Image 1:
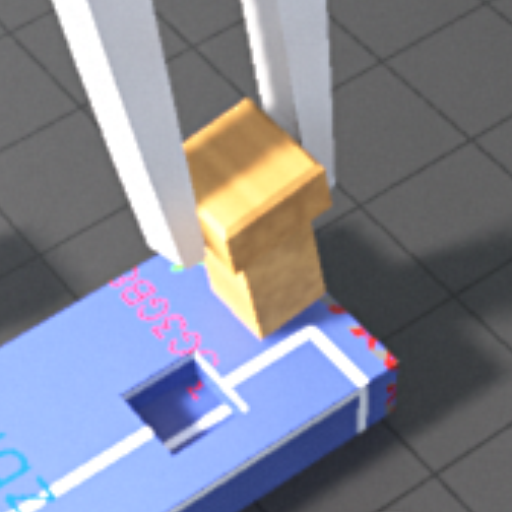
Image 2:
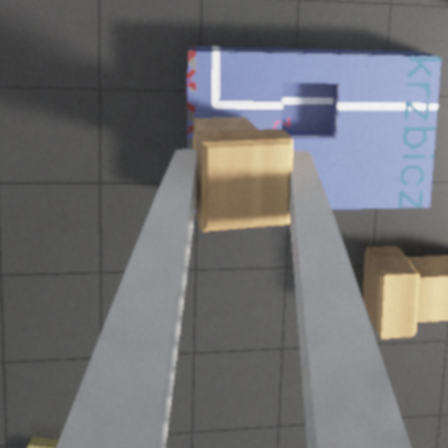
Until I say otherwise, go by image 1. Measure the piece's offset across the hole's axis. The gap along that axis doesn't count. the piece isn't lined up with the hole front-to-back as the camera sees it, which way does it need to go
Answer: forward, toward the camera
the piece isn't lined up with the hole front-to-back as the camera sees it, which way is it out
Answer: back, away from the camera
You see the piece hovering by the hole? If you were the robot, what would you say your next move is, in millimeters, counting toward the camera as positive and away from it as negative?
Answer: +19.6 mm
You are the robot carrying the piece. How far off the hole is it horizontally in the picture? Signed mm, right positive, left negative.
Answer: +14.7 mm
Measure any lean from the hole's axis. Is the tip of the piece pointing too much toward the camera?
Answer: No
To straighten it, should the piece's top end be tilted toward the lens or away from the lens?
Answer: Away from the lens, 5 degrees.
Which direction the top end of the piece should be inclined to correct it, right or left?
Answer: It should be inclined to the right.
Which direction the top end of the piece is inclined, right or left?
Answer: It is inclined to the left.
